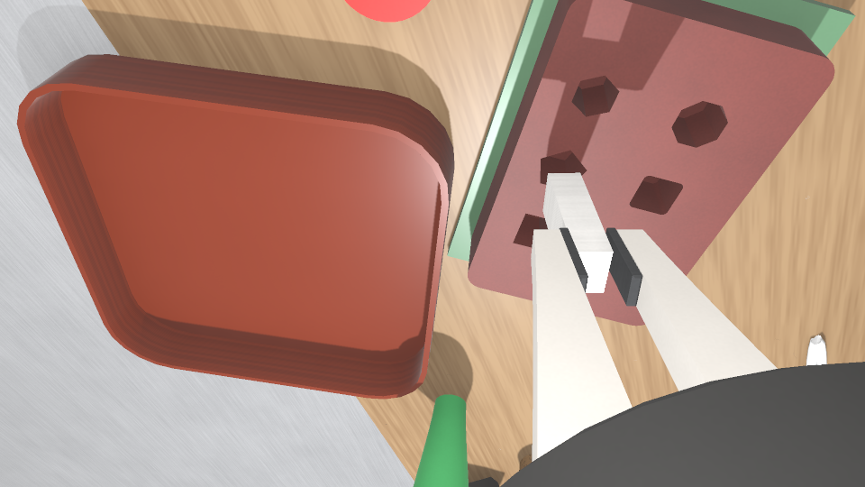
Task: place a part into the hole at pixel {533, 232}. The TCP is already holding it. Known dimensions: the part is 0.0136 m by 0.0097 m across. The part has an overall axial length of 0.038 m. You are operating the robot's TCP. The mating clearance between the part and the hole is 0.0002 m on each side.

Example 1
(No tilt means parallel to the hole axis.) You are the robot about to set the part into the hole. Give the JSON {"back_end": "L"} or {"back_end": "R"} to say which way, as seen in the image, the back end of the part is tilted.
{"back_end": "R"}
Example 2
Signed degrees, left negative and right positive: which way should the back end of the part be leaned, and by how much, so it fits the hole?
-8°
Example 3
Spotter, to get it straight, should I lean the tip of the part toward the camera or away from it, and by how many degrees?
Toward the camera, 3°
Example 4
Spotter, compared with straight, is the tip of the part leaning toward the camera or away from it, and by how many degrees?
Away from the camera, 3°
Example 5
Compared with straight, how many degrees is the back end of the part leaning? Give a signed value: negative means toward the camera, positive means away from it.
-3°
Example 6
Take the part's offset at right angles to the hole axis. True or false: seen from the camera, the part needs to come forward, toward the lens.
False
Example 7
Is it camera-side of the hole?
Yes.
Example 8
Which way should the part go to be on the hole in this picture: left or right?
left
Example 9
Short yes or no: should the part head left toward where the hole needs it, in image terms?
Yes
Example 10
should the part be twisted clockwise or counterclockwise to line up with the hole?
clockwise
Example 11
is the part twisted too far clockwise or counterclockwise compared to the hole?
counterclockwise
